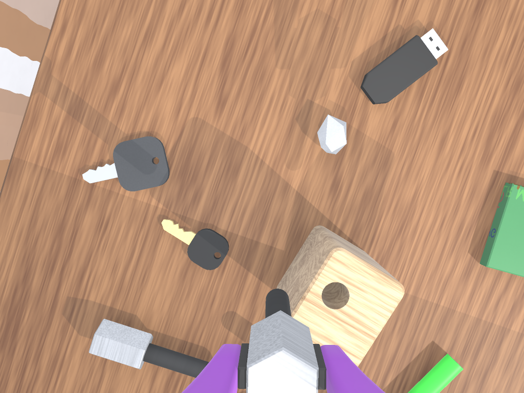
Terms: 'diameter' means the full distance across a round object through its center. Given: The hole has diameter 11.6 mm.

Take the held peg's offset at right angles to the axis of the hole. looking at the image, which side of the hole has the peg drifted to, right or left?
left
